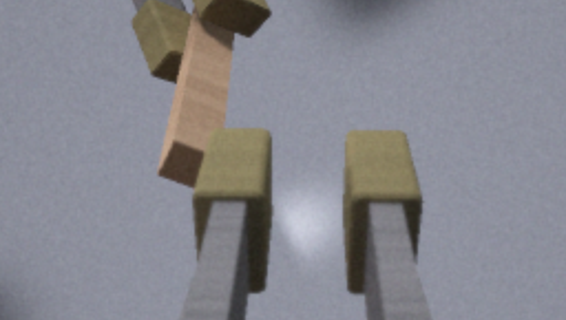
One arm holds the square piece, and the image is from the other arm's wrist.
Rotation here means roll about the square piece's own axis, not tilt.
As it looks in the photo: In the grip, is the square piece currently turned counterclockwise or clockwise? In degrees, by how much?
Counterclockwise, 14 degrees
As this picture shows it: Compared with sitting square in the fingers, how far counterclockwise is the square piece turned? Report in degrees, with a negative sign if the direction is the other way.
14
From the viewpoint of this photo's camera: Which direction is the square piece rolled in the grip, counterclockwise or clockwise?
Counterclockwise
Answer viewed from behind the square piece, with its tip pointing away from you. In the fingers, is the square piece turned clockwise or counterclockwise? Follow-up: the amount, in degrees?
Clockwise, 14 degrees
